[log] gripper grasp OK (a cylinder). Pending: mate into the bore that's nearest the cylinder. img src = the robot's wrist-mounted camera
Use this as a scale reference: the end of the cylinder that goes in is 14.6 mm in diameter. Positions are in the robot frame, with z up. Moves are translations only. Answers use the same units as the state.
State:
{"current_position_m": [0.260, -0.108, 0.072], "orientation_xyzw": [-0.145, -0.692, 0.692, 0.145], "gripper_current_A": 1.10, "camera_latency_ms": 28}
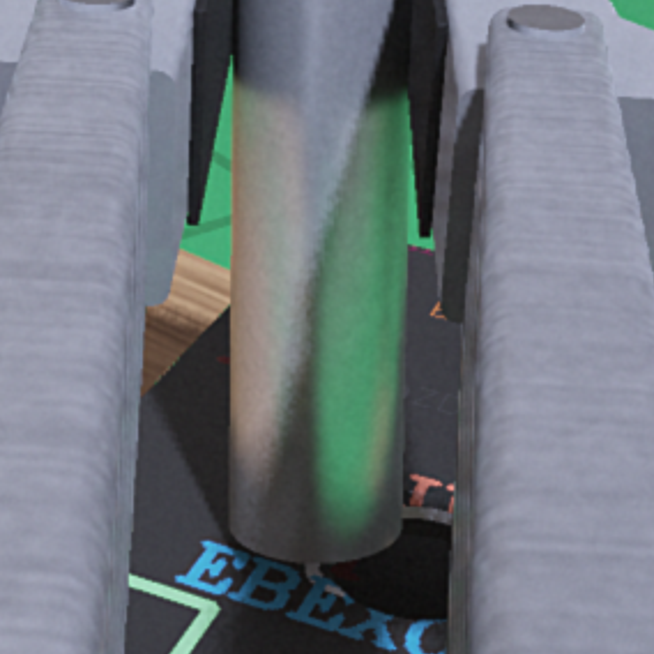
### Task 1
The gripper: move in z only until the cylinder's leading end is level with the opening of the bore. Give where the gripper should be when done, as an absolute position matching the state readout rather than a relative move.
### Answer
[0.260, -0.108, 0.070]
